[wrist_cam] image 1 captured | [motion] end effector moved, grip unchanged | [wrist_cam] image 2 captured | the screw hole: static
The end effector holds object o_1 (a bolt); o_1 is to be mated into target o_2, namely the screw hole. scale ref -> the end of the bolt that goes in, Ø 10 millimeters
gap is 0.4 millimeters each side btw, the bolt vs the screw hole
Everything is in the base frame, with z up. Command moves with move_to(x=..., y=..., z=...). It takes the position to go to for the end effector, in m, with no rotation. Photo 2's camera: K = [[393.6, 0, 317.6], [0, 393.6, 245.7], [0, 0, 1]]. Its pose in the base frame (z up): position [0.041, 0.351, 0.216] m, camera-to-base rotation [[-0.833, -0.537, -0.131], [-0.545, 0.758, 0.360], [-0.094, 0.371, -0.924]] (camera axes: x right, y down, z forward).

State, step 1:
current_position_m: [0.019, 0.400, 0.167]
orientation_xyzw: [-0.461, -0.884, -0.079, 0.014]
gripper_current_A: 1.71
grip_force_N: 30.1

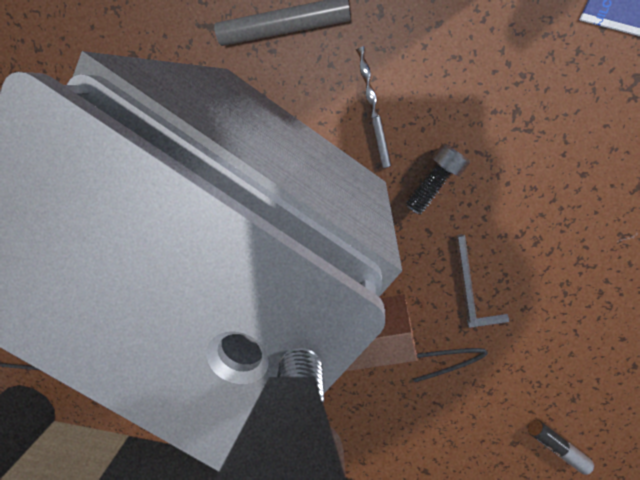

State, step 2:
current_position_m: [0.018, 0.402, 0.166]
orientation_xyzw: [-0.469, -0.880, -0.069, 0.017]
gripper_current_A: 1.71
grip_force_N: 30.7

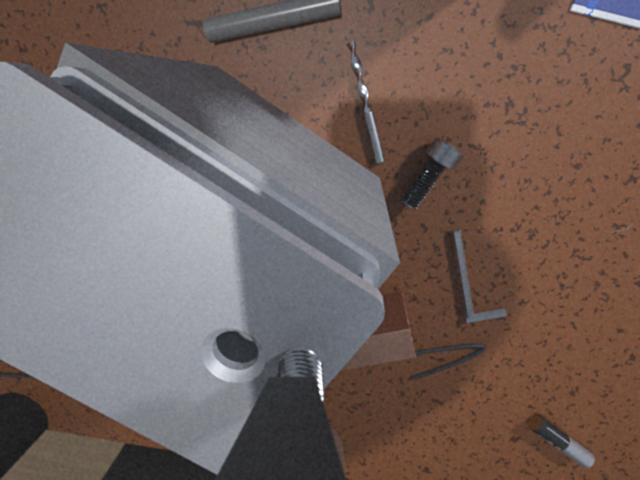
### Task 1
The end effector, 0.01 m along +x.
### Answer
move_to(x=0.028, y=0.402, z=0.166)
